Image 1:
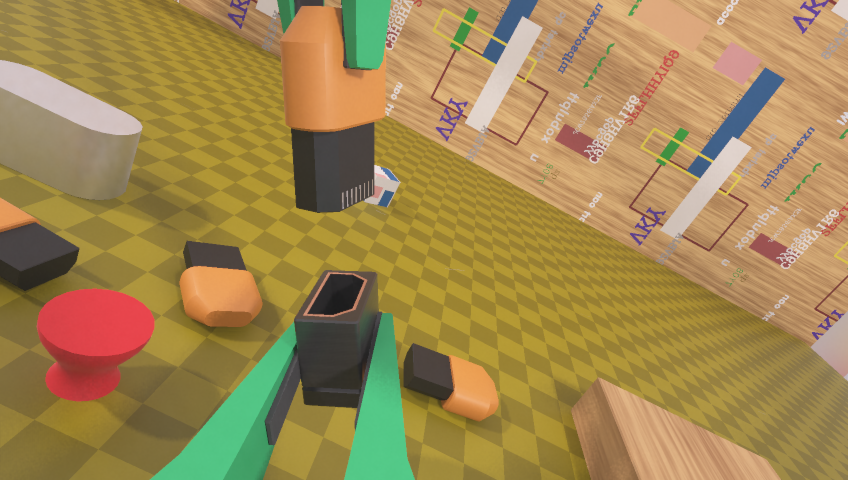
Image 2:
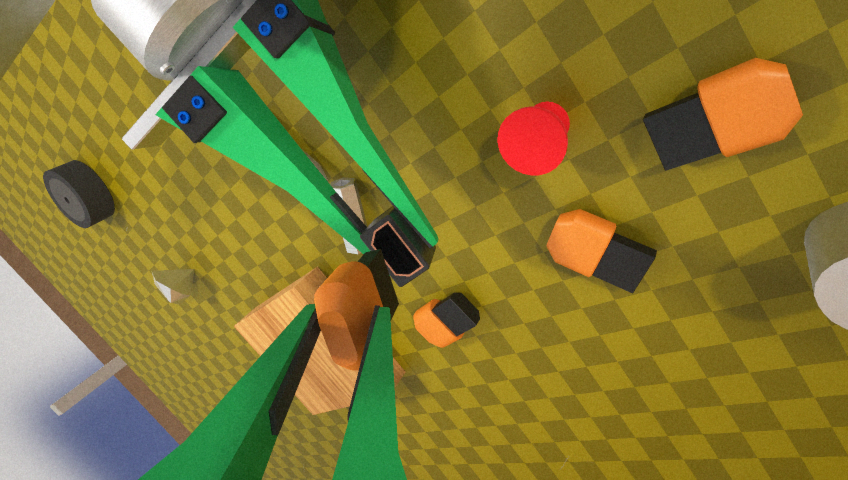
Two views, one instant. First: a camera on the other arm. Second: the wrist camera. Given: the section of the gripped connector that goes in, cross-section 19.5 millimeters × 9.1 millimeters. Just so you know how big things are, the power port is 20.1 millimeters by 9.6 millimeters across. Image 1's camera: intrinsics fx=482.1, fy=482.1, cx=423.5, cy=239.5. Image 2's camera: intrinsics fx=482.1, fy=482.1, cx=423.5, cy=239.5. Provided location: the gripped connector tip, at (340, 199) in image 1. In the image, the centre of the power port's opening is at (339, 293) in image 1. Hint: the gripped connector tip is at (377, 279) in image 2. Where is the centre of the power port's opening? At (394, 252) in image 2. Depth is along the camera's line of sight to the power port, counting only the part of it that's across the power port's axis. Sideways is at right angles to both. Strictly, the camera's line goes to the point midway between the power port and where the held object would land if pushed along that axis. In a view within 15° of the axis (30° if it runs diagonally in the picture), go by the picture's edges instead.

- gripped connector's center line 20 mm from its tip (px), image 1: (338, 107)
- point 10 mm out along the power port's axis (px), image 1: (336, 255)
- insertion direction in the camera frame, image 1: [0.00, 0.92, 0.38]
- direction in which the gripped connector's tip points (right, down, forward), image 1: [-0.04, 0.92, 0.39]
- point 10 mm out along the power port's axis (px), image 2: (389, 261)
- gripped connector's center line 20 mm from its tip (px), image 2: (359, 306)
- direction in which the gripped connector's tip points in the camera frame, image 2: [0.16, -0.31, 0.94]
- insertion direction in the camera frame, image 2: [0.13, -0.29, 0.95]
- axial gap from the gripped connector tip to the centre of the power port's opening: 23.5 mm
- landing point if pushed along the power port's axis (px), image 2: (391, 255)
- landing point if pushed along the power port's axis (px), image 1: (347, 292)

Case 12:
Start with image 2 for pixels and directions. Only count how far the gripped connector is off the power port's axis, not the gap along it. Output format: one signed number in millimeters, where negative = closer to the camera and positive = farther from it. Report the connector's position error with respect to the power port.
1.9

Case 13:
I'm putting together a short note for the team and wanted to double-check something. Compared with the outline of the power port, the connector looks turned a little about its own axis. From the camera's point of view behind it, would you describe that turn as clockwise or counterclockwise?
Clockwise

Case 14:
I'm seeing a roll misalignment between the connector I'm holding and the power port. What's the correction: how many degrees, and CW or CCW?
21° CCW

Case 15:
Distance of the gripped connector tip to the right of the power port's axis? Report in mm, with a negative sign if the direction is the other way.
-0.4

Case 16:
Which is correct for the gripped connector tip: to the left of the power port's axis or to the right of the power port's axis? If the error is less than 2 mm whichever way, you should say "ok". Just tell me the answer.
ok

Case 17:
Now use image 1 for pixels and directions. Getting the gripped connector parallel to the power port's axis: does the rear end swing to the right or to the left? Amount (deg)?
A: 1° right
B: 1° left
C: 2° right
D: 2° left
D
